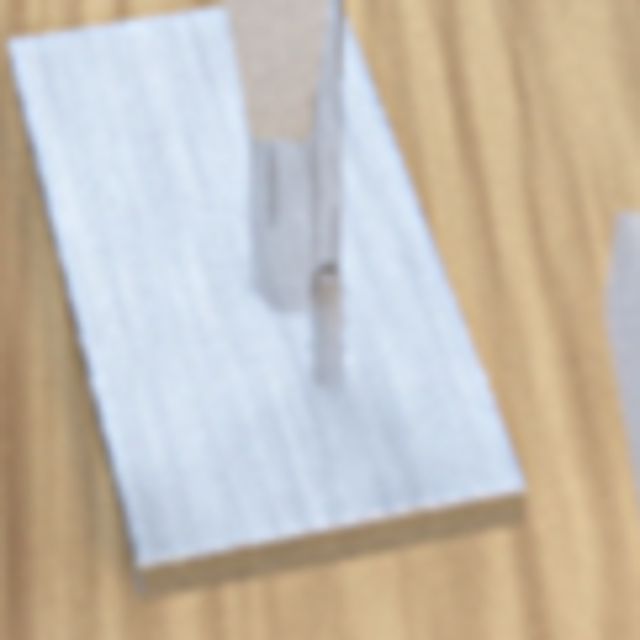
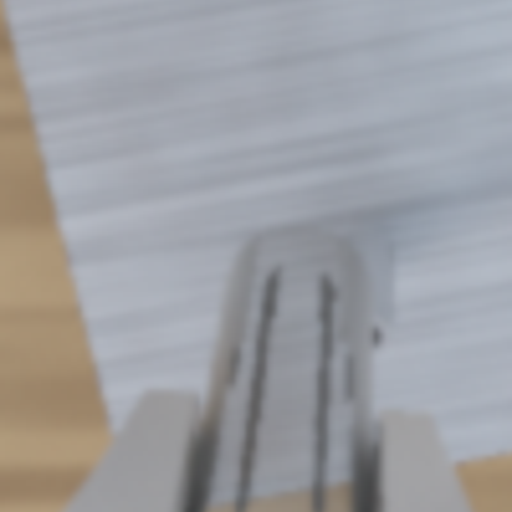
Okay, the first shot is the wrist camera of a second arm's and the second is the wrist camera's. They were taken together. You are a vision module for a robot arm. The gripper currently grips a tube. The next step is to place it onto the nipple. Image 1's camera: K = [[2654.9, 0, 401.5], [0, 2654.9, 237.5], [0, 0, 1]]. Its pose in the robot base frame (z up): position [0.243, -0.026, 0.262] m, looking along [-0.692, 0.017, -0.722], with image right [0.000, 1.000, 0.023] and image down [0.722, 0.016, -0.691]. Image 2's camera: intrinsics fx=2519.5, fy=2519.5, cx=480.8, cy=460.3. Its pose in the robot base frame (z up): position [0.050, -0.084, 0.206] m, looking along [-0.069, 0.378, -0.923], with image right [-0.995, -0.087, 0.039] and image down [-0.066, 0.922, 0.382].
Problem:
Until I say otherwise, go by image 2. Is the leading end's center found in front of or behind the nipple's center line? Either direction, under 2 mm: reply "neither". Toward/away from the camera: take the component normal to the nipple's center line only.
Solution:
In front

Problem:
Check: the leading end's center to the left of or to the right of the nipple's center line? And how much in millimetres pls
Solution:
Left, 4.3 mm

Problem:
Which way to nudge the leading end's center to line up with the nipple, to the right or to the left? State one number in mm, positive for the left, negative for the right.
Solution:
-4.3

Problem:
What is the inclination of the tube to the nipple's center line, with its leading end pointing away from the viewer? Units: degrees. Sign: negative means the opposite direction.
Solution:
0
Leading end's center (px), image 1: x=295, y=284
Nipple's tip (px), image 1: x=327, y=269
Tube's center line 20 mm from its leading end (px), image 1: x=294, y=149
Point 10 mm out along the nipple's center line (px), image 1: x=328, y=204
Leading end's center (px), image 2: x=299, y=293
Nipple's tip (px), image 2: x=364, y=336
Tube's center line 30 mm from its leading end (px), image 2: x=282, y=479
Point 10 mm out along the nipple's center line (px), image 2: x=364, y=391
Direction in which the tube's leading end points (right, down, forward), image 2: [-0.04, -0.38, 0.92]
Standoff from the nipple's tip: 2.3 mm
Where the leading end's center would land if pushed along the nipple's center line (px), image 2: x=300, y=282
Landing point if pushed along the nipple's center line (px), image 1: x=295, y=298
